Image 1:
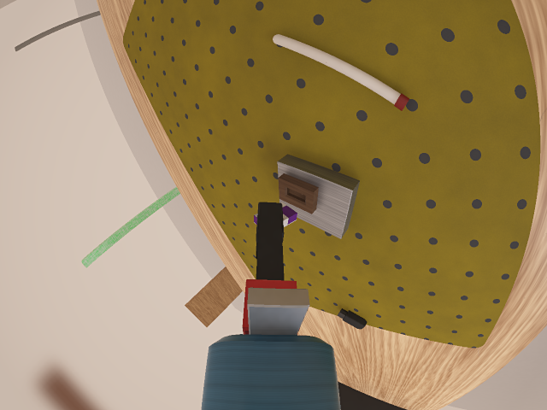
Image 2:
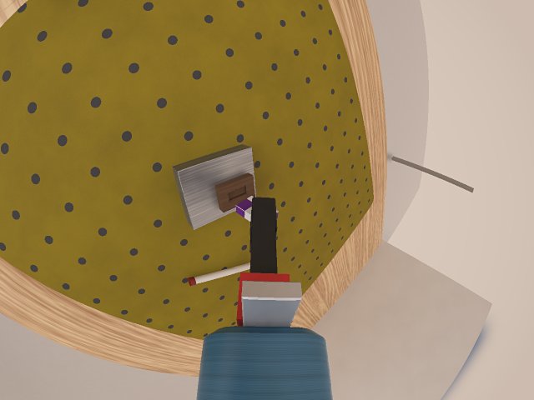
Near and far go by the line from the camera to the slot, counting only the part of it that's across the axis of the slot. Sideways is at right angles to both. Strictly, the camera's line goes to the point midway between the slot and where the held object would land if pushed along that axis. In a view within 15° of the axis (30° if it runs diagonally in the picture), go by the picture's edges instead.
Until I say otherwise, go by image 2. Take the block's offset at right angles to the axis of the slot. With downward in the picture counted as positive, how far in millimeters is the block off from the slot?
+4.4 mm
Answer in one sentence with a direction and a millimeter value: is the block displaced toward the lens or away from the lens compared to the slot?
It is displaced 3.9 mm toward the lens.
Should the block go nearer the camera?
No
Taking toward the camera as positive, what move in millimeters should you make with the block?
-3.9 mm
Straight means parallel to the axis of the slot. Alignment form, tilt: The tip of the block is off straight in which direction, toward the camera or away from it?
The tip is off straight by 14° toward the camera.
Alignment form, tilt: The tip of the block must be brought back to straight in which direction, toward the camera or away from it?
The tip must be brought back 14° away from the camera.
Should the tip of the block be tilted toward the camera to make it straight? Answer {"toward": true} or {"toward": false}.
{"toward": false}
